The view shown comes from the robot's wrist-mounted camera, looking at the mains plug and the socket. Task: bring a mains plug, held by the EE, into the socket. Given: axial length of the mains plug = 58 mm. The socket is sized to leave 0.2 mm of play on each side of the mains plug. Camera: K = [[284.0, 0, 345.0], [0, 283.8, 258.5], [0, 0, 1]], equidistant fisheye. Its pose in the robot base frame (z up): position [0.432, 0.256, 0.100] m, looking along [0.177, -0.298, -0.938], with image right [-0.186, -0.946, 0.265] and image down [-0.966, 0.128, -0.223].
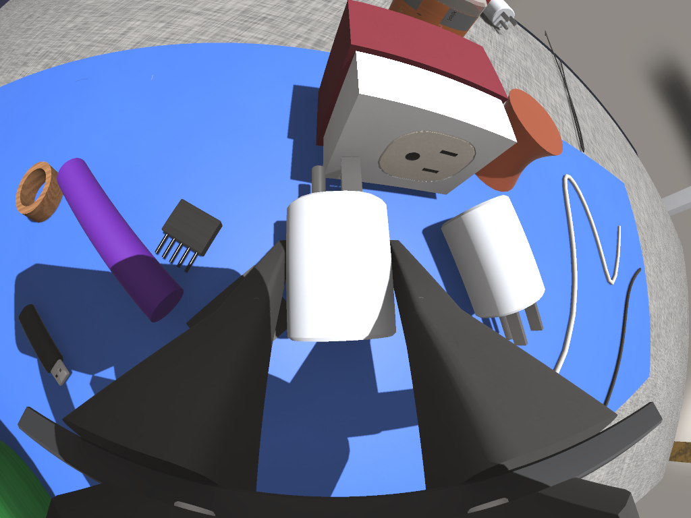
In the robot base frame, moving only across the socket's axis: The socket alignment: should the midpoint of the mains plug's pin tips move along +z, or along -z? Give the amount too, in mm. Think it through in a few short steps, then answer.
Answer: Move right ≈ 32.6 mm, along [-0.16, -0.90, 0.41]
Move farther from the camera ≈ 0.0 mm, along [-0.07, -0.41, -0.91]
z: 32.6 × 0.41 + 0.0 × -0.91 = 13.4 mm
Answer: 13.4 mm +z

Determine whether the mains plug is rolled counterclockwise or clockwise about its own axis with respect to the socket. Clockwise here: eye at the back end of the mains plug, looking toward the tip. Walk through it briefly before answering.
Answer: Across its tip, its midline runs from [312, 168] to [358, 166]
Matched to the socket, that would run from [312, 165] to [357, 169]
So it's rolled about 14° counterclockwise
Answer: counterclockwise

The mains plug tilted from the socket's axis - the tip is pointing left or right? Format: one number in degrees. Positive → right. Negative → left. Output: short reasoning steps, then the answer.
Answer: Tip at [335, 167]
50 mm back along its center line: [340, 312]
If it were straight, that would be at [336, 312]
The difference has a component of 3.8 px right
At about 3.21 px/mm, that's 3.8 / 3.21 = 1.2 mm
Its back end leans asin(1.2 / 50) = 1° that way, so its tip points left
Answer: -1

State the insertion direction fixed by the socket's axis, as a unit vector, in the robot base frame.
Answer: [0.98, -0.17, 0.00]

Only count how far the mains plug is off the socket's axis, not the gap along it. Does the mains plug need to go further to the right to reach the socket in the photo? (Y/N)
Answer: Y

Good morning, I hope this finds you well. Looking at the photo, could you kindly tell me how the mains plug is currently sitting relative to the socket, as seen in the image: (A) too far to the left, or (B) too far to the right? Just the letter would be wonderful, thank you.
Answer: A

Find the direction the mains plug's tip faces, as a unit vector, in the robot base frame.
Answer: [0.99, -0.15, 0.00]

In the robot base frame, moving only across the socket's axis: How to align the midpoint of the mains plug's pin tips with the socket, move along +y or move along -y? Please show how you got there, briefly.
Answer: Move right ≈ 32.6 mm, along [-0.16, -0.90, 0.41]
Move farther from the camera ≈ 0.0 mm, along [-0.07, -0.41, -0.91]
y: 32.6 × -0.9 + 0.0 × -0.41 = -29.3 mm
Answer: -y
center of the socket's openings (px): [427, 159]
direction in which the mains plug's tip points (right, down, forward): [-0.04, -0.97, 0.22]
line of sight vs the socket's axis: 58°
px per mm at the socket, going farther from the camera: 1.5

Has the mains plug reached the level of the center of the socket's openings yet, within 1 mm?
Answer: yes
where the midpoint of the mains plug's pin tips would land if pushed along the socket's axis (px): [335, 166]
